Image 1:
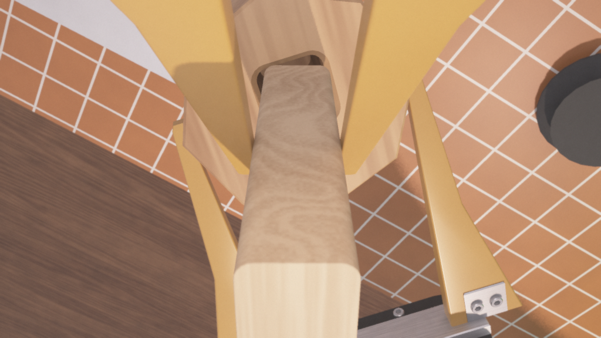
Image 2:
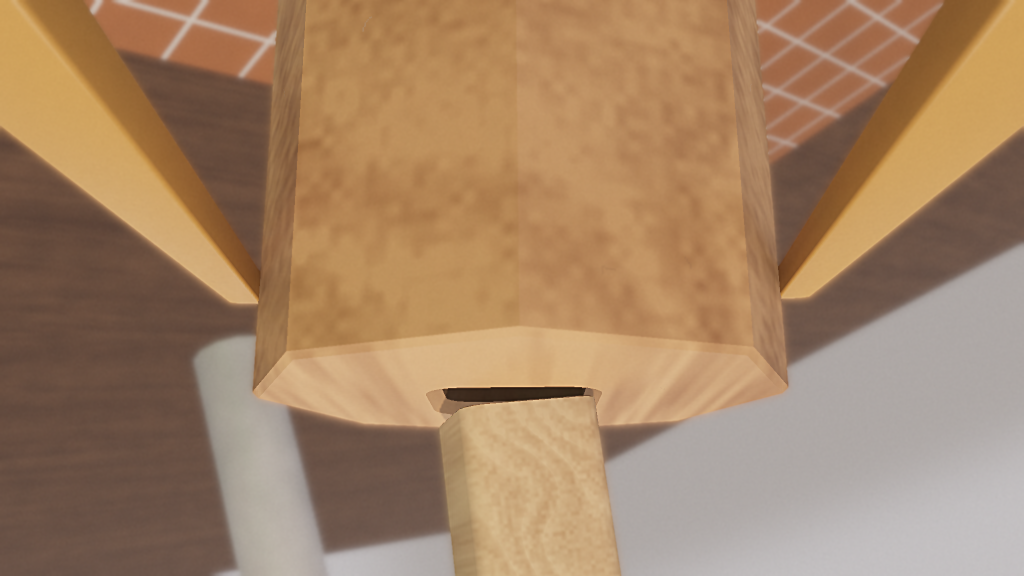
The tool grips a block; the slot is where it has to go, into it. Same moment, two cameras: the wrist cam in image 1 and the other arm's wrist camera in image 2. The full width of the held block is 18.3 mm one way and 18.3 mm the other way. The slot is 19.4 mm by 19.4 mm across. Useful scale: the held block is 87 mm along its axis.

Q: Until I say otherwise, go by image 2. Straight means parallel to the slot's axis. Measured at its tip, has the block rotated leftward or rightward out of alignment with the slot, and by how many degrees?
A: Leftward, 7°
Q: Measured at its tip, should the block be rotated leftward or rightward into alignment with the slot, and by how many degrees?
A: Rightward, 7°
